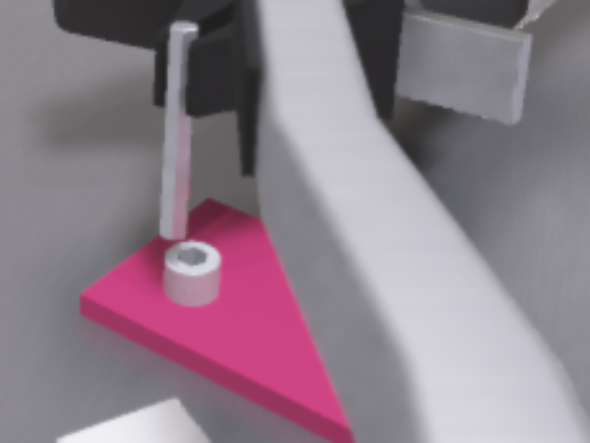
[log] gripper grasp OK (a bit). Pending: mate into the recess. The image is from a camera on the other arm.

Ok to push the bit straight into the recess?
No. Swing the bit's back end 9 degrees closer to the camera, pivoting on its tip. Move the bit 4 mm right and 1 mm farther from the camera. Then guide it straight in.
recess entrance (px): (192, 256)
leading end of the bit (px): (173, 234)
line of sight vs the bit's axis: 64 degrees
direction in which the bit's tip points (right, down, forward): [-0.04, 0.95, 0.30]

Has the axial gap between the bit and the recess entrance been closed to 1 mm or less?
no
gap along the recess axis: 6 mm
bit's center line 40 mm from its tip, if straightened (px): (177, 71)
